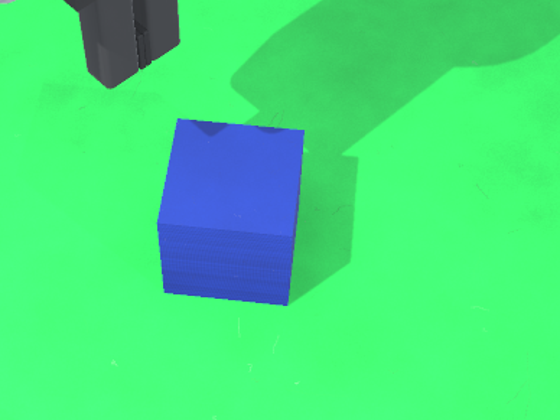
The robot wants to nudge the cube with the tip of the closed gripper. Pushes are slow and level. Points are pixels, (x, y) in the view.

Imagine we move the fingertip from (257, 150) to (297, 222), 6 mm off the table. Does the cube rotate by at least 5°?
Yes.
